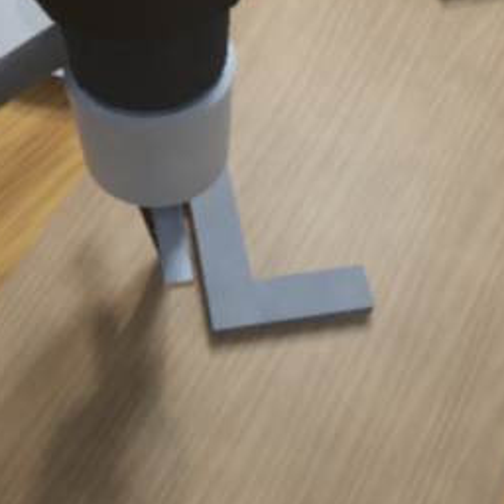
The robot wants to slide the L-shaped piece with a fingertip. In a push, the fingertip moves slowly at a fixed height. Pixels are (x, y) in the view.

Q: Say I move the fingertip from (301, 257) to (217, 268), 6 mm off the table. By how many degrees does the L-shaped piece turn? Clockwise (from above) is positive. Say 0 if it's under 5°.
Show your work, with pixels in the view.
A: In the view, it goes mostly left.
The center of mass is at (254, 265).
The push's line passes through the center of mass.
Pushing left, through the center of mass, slides it with almost no turn.
Answer: 0
